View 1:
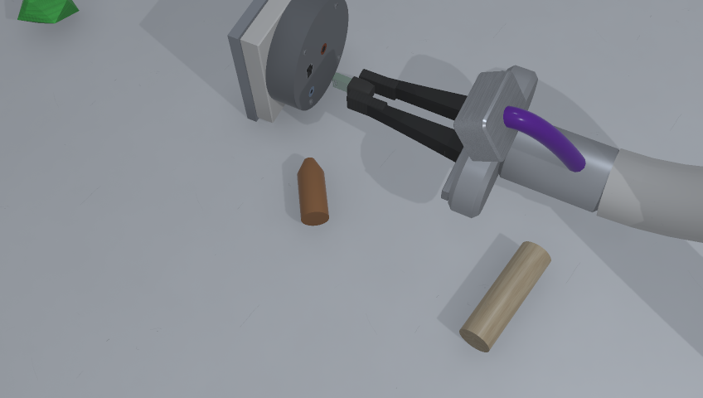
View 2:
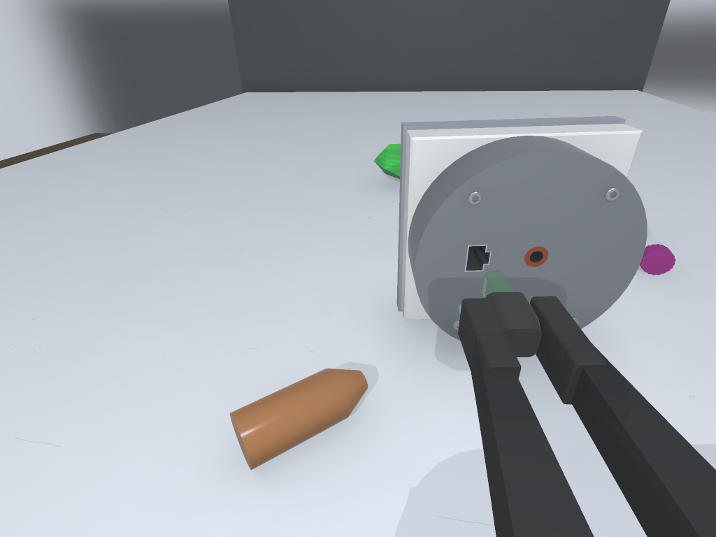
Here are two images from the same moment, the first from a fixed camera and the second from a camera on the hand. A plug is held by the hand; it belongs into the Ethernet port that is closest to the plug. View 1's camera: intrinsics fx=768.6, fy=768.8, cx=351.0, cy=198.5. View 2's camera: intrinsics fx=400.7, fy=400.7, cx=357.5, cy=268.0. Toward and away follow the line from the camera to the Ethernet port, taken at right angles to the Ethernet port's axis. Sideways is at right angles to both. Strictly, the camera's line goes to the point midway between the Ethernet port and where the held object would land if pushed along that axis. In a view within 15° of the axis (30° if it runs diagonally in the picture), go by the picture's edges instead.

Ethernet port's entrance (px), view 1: (309, 71)
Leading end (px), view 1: (334, 79)
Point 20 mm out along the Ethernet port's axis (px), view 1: (330, 79)
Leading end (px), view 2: (491, 284)
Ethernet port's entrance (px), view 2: (475, 258)
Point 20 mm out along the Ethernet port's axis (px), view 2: (488, 282)
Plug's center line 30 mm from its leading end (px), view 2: (516, 334)
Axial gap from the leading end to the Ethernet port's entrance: 23.6 mm
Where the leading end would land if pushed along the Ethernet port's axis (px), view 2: (476, 254)
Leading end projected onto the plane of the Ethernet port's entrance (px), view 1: (309, 70)
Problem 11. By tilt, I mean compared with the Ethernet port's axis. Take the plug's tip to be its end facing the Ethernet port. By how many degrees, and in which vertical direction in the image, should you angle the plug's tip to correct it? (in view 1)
2° down
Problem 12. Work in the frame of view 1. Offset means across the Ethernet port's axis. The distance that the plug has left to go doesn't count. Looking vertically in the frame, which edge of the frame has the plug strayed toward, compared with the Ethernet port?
The top edge
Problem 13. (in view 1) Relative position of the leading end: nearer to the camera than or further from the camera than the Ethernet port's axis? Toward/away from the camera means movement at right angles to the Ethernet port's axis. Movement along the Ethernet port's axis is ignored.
Nearer
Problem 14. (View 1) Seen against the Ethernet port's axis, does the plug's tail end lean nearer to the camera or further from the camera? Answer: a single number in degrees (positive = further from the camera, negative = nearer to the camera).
-1
